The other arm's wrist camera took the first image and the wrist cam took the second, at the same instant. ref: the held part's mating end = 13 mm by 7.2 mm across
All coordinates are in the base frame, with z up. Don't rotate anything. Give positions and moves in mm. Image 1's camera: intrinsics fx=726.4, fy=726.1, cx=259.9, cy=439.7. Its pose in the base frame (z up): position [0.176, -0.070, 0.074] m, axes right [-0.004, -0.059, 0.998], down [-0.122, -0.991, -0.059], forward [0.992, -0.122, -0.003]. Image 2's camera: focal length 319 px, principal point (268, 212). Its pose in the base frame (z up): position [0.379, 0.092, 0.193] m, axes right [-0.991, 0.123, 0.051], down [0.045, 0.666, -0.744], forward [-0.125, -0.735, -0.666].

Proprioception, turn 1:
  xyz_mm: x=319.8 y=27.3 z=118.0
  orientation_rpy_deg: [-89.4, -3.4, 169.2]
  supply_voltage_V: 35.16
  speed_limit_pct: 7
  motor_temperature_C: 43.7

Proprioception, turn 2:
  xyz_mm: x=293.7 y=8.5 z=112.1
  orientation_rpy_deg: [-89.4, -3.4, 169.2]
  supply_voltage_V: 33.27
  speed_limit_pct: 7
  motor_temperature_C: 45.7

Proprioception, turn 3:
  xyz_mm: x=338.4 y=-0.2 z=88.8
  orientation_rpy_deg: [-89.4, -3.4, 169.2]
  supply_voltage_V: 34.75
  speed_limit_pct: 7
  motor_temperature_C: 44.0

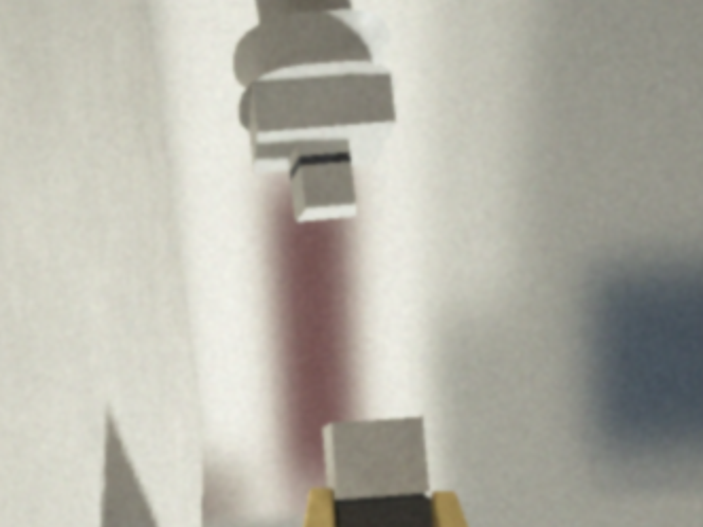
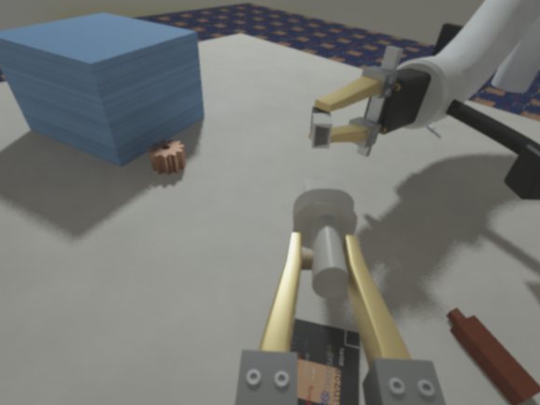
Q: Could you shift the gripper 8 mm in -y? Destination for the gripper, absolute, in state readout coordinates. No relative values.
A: x=338.4 y=-8.2 z=88.8
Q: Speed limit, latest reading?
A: 7%
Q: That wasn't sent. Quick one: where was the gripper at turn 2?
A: x=293.7 y=8.5 z=112.1
